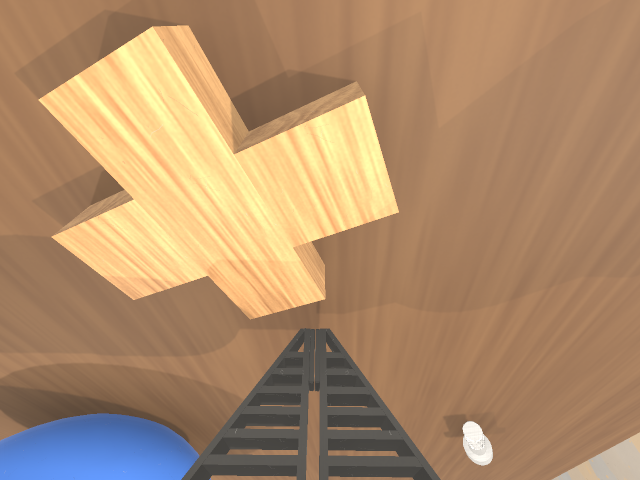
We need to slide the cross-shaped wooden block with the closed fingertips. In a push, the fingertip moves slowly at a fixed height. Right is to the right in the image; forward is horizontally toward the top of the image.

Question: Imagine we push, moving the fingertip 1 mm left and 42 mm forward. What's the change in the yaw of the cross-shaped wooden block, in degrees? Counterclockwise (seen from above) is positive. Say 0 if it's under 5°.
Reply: 12
